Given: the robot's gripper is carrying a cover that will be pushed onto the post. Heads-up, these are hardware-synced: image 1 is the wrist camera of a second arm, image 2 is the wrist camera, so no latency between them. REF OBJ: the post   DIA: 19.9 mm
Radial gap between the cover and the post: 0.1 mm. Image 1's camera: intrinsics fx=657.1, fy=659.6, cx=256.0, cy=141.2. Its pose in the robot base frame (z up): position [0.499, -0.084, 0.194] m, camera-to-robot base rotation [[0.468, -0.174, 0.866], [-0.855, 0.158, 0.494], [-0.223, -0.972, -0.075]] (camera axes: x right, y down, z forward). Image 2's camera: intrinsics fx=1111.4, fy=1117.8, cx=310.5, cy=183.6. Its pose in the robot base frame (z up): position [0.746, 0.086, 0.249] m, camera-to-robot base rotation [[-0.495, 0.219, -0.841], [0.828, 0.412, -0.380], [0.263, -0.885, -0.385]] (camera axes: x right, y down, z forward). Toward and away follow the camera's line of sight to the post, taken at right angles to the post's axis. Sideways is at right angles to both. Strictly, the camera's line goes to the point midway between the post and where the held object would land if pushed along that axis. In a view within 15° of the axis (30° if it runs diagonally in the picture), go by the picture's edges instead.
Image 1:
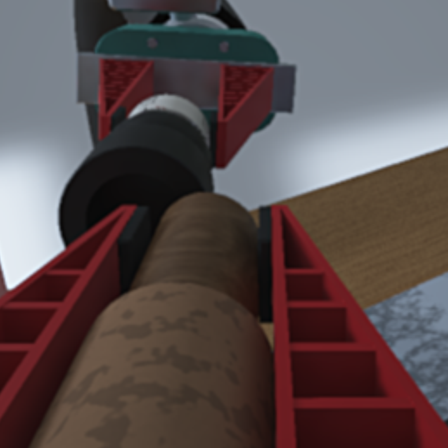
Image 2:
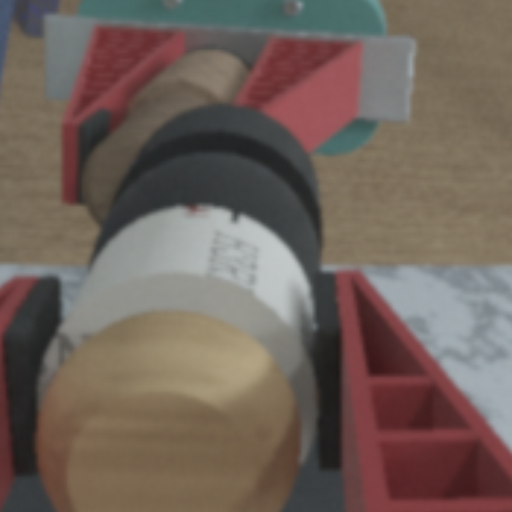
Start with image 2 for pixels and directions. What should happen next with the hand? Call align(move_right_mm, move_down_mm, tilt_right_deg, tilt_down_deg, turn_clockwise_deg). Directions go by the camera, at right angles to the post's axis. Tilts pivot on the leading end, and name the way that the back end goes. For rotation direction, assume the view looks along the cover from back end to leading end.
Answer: align(-15.5, 0.6, -4, 0, 0)
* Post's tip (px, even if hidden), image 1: [209, 238]
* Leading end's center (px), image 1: [135, 221]
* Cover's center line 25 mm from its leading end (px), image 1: [149, 185]
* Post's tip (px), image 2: [136, 191]
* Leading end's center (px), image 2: [224, 197]
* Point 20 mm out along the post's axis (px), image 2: [111, 224]
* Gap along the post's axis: 5.6 mm
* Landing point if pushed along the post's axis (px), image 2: [228, 189]
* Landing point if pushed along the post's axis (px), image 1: [129, 231]

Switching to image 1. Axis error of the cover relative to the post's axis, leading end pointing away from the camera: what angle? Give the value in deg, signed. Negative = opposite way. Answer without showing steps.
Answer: -1

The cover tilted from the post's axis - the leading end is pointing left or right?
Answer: Right

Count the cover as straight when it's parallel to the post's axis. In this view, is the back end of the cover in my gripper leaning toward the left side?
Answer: Yes
